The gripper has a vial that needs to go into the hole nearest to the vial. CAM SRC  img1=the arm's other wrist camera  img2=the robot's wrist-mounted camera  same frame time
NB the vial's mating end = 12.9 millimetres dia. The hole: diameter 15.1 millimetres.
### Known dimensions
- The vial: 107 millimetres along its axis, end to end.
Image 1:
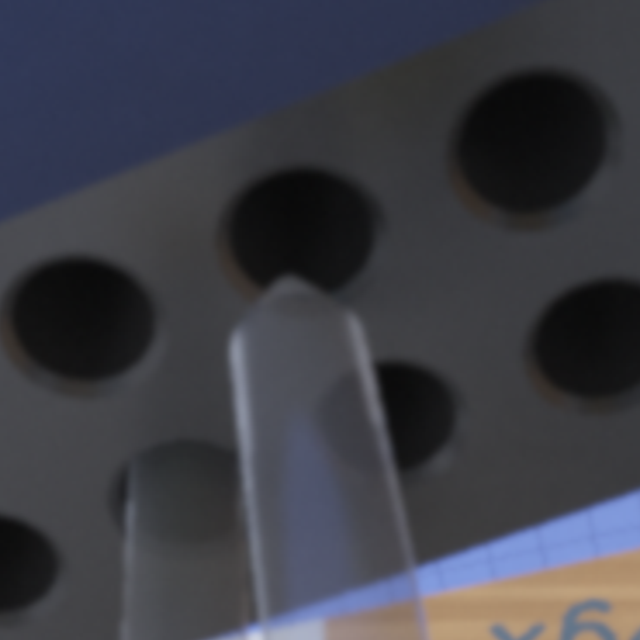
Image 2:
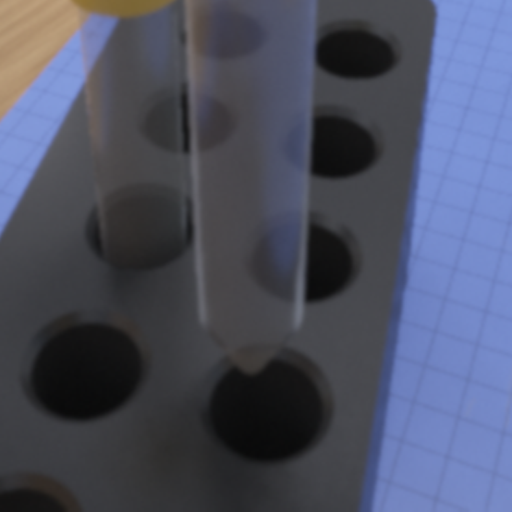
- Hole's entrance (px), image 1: (302, 242)
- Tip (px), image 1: (288, 291)
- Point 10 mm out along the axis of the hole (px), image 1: (307, 294)
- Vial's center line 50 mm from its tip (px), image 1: (339, 602)
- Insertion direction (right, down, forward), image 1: [-0.08, -0.68, 0.73]
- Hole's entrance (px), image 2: (266, 401)
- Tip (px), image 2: (250, 362)
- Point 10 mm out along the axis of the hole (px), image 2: (266, 353)
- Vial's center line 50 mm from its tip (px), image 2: (250, 84)
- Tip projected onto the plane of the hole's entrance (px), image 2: (250, 378)
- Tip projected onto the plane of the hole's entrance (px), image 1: (287, 273)
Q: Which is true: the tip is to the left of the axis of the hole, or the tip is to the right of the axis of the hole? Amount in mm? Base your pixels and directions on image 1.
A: Left, 2 mm
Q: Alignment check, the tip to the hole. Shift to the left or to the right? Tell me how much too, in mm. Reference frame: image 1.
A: Right, 2 mm
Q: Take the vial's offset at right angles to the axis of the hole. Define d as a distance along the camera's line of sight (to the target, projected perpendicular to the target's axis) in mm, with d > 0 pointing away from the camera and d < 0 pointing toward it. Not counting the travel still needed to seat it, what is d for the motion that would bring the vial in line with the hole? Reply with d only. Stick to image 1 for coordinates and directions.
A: -3
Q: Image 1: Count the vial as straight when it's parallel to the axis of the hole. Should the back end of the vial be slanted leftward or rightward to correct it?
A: It should be slanted leftward.
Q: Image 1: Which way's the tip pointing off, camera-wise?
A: Away from the camera.
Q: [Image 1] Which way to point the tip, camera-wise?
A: Toward the camera.
